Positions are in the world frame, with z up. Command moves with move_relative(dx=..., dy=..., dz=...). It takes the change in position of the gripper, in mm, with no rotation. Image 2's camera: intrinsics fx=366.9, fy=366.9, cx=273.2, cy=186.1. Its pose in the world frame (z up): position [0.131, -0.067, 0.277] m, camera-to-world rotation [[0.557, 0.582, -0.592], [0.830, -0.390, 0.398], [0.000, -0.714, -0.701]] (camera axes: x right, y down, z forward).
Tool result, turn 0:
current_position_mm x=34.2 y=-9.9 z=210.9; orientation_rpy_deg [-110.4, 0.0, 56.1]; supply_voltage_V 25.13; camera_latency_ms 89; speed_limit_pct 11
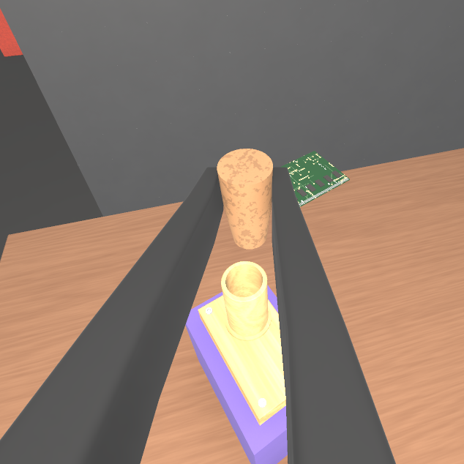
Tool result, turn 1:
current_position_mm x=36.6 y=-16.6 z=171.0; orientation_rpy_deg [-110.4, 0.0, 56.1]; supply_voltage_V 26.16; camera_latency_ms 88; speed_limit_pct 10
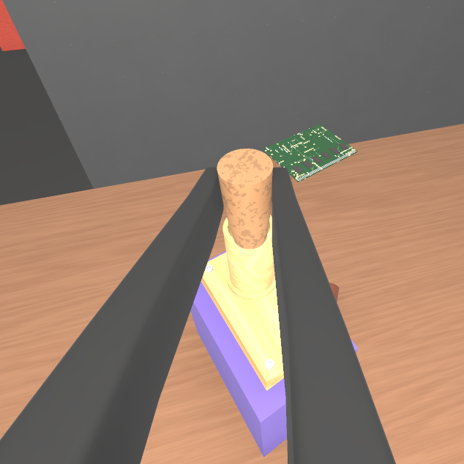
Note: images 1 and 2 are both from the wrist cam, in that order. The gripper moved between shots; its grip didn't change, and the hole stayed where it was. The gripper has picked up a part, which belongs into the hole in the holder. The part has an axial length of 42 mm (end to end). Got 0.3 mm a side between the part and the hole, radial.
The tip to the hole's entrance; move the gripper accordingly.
move_relative(dx=-8.6, dy=4.3, dz=-4.6)
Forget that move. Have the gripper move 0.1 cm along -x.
move_relative(dx=-1.0, dy=0.0, dz=0.0)
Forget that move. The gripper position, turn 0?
x=34.2 y=-9.9 z=210.9
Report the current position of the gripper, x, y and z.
x=36.6 y=-16.6 z=171.0
